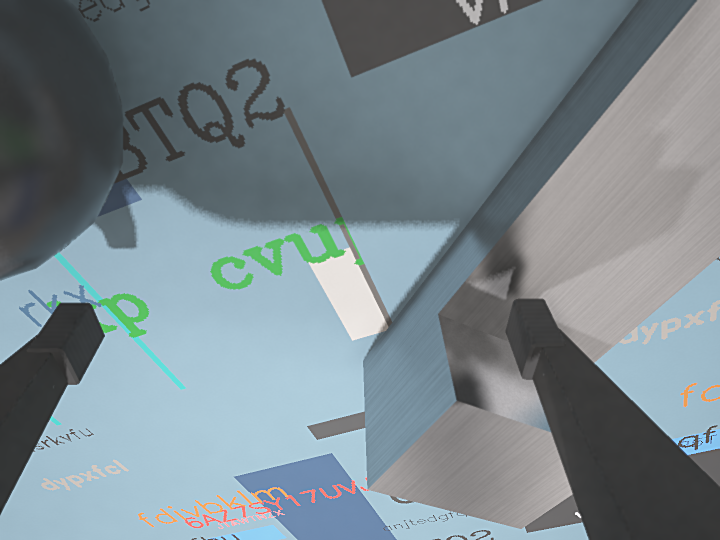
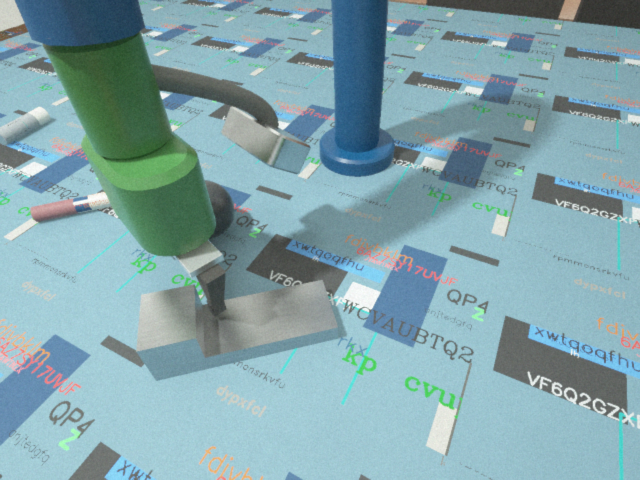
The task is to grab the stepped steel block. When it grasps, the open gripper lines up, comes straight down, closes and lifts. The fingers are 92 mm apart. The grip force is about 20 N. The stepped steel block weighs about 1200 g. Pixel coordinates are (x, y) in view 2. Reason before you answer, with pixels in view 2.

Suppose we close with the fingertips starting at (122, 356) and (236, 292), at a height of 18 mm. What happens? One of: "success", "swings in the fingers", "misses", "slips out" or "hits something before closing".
Way in: clear.
The fingers overlap it by 24 mm from their tips.
Width at the pads: 45 mm
Once gripped, the pads press on it about 25° from head-on.
Weight: about 1200 g
Center of mass: (223, 326), 35 mm horizontally from the middle of where it's gripped
That's more twist than the pads can resist.
Answer: swings in the fingers
